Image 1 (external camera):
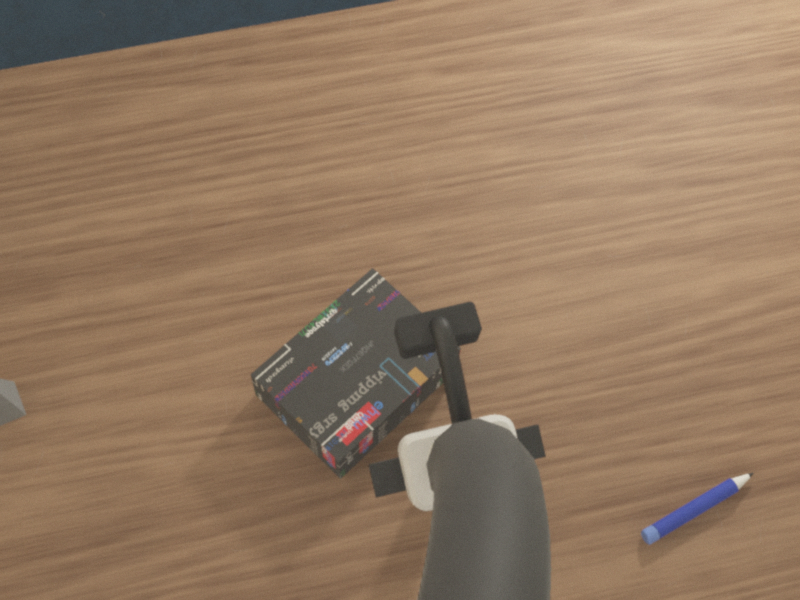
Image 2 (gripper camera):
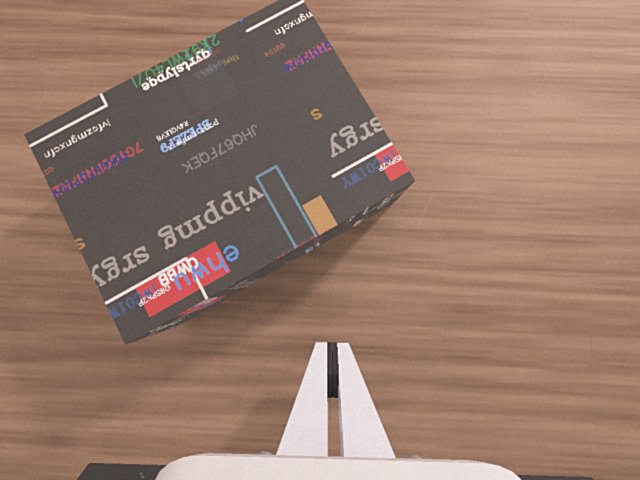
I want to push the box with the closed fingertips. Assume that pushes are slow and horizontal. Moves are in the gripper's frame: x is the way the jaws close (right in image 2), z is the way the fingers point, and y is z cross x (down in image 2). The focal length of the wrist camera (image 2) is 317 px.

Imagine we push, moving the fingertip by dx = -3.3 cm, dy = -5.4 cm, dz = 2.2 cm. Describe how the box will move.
It slides along with almost no turn.

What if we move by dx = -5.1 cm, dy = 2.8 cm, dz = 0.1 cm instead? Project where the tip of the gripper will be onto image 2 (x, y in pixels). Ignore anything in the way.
[223, 399]

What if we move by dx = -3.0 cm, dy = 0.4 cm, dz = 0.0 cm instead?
[266, 358]

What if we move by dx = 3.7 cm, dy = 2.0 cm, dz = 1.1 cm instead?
[404, 375]

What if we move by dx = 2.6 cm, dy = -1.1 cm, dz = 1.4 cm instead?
[386, 315]
